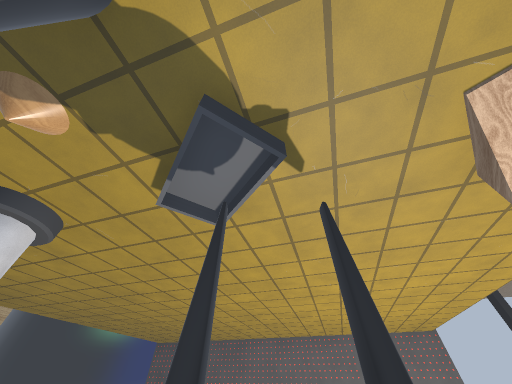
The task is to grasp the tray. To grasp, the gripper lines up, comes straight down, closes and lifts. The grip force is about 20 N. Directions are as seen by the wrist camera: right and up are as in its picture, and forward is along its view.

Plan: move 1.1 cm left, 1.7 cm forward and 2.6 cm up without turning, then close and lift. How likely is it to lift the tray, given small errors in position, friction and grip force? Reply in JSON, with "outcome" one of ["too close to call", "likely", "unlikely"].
{"outcome": "likely"}

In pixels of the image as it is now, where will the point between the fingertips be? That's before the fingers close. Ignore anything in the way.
[259, 174]

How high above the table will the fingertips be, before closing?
0.5 cm

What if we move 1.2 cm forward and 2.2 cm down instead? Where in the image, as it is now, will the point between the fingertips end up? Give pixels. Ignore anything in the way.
[272, 230]

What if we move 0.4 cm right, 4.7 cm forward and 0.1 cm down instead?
[273, 203]

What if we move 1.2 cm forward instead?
[273, 204]

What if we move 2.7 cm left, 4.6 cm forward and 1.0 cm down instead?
[243, 212]

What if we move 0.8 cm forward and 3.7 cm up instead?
[273, 161]
